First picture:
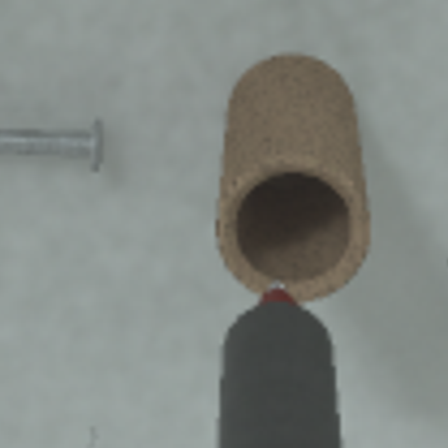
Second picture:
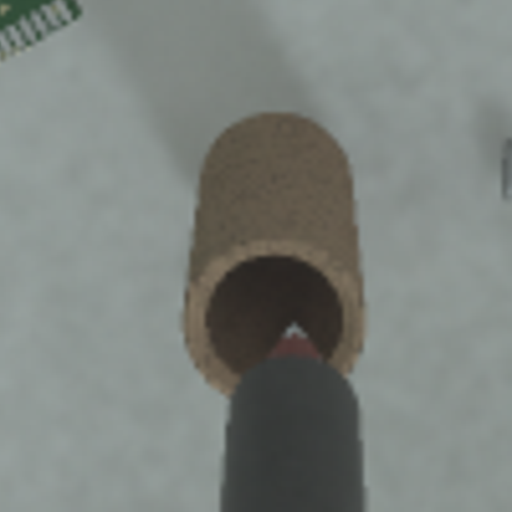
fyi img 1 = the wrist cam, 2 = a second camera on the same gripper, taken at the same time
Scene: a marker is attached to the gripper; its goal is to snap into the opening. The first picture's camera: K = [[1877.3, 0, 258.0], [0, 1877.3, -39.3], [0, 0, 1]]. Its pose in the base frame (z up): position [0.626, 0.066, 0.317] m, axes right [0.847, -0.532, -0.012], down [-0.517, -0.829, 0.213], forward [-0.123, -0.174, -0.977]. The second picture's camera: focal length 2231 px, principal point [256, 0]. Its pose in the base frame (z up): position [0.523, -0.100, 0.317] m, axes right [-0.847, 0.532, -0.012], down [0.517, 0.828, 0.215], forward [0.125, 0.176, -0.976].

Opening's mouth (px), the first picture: [293, 231]
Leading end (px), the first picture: [276, 286]
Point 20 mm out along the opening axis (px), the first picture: [294, 283]
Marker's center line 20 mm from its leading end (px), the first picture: [277, 341]
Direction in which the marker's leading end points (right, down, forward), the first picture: [0.00, -0.19, 0.98]
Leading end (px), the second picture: [294, 331]
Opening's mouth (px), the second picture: [274, 324]
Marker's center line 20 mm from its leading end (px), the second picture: [294, 401]
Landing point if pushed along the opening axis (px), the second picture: [294, 296]
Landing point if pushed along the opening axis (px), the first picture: [276, 255]
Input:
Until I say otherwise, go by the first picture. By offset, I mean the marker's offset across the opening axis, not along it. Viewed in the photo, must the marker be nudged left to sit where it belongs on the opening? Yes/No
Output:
No
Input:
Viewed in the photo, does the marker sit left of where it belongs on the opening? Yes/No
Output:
Yes
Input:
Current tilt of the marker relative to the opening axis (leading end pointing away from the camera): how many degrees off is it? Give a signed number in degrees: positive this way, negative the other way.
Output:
1
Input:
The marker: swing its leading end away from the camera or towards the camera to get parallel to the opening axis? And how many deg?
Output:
1° towards
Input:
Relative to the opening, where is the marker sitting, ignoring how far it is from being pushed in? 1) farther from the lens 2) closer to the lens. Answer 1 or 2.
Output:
1
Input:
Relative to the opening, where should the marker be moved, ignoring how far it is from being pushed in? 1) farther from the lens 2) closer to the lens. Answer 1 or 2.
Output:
2
